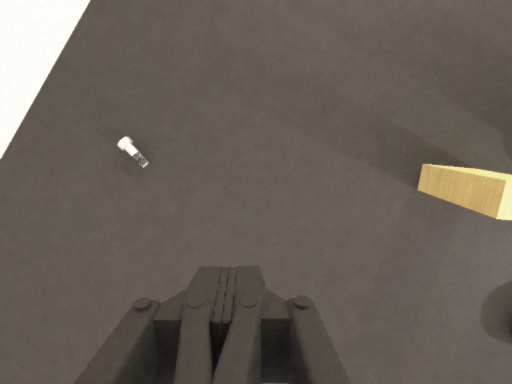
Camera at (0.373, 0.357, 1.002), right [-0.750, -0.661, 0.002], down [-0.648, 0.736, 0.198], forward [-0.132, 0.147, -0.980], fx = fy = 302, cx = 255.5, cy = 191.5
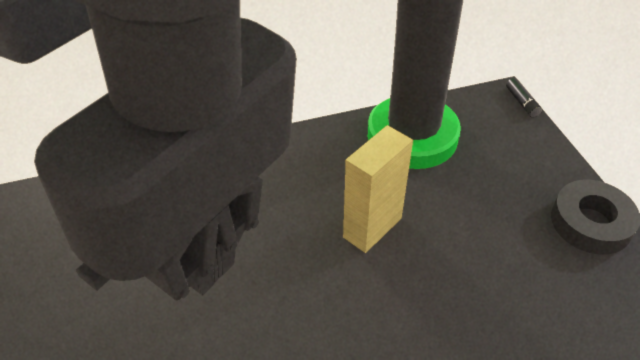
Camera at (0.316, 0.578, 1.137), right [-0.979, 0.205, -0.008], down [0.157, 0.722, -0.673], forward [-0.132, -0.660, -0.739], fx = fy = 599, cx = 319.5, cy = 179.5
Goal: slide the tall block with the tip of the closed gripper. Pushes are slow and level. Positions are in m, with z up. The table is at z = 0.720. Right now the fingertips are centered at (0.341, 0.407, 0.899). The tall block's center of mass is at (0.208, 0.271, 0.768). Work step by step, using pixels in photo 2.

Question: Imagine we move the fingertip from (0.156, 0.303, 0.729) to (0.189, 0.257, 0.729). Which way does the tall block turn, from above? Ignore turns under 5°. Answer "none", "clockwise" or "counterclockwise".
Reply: Center of mass: (376, 191)
Path: (443, 240) to (390, 206)
Looking along the push, its line passes 0.023 m right of the center of mass.
Pushing on the right turns it counterclockwise.
Answer: counterclockwise
